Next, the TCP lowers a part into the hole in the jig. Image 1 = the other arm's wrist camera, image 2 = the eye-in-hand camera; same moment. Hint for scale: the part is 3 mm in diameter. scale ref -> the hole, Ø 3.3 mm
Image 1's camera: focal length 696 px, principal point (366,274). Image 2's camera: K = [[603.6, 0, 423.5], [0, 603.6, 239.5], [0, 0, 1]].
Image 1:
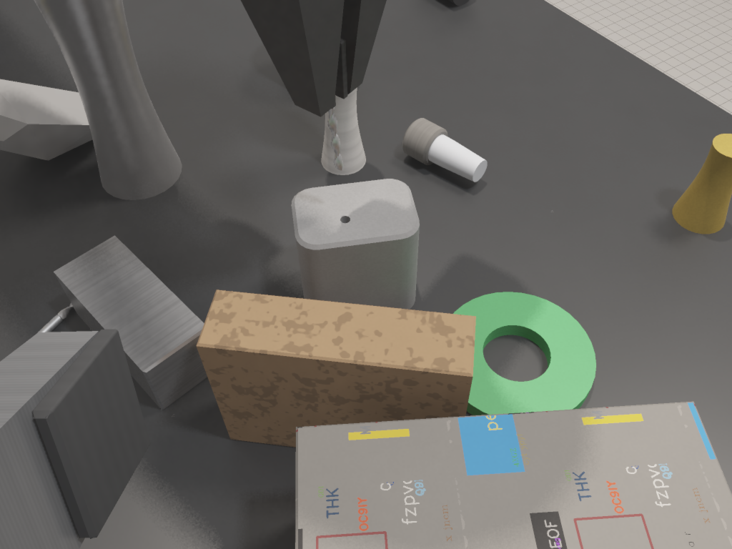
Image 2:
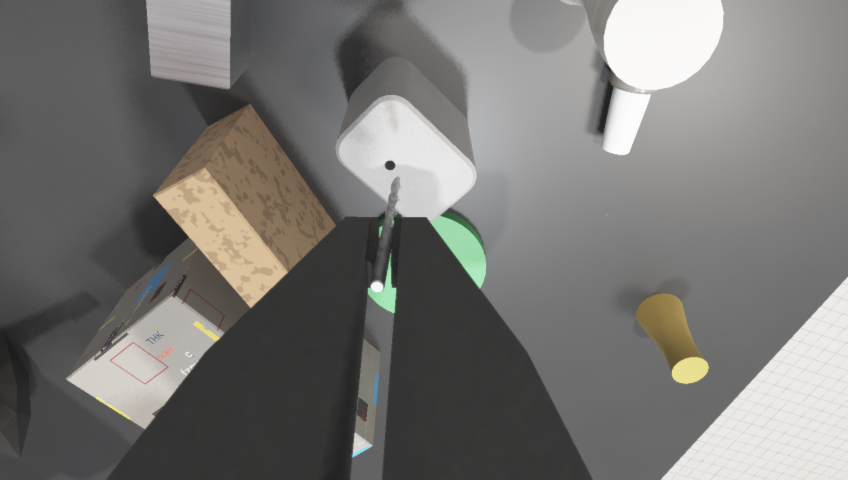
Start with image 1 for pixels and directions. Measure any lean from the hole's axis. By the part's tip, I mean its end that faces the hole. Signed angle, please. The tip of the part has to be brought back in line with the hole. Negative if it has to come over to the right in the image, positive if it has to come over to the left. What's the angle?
4°
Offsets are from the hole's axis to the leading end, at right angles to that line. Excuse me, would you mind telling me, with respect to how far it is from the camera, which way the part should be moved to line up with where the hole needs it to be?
Nearer the camera
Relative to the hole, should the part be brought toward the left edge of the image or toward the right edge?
It should be brought toward the right edge.
